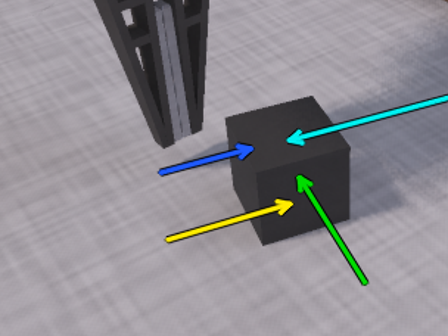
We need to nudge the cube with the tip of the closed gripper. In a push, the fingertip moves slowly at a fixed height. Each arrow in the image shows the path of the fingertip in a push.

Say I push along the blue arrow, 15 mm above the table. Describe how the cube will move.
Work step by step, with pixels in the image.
The push goes from (161, 172) to (250, 148).
In the image, it goes mostly right.
The center of mass is at (288, 169). Projected to the push's height, it's at (287, 152).
The push's line passes above the center of mass.
Pushing right, above the center of mass, turns it clockwise.
Answer: It slides, and turns clockwise by about 20° (seen from above).
